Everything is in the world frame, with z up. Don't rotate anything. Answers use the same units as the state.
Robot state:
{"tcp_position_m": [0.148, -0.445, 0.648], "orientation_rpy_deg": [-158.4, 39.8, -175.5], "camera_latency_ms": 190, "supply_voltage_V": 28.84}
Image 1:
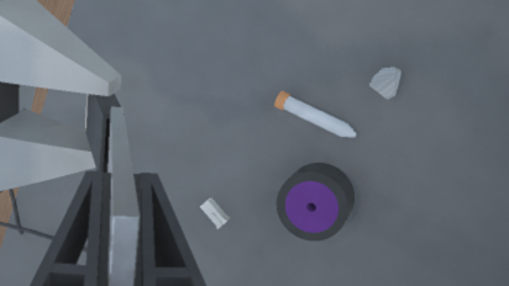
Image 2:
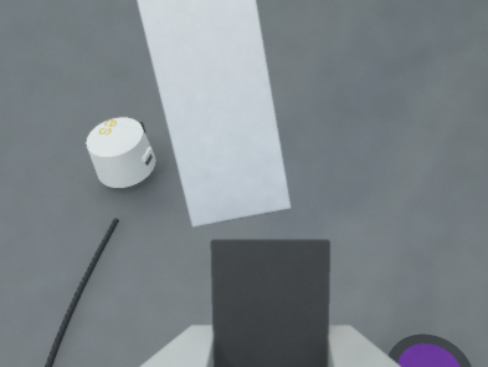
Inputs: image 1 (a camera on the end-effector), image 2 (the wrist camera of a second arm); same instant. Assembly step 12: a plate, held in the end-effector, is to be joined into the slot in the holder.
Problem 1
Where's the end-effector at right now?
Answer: [0.148, -0.445, 0.648]
